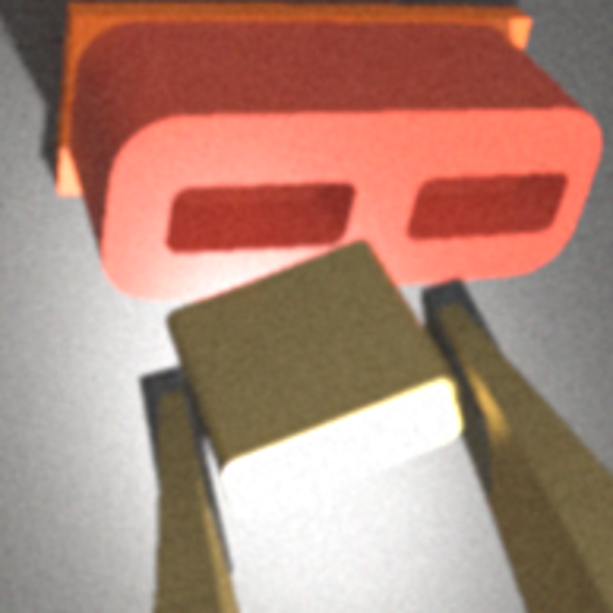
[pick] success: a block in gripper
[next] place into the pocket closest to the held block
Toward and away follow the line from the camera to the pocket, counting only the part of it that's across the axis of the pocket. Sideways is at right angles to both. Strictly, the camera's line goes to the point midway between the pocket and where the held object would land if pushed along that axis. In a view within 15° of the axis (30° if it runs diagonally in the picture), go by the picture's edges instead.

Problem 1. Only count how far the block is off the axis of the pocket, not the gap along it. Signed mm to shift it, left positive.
-4.3 mm
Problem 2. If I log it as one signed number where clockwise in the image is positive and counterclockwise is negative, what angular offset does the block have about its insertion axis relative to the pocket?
-21.5°
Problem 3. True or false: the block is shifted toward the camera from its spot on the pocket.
True
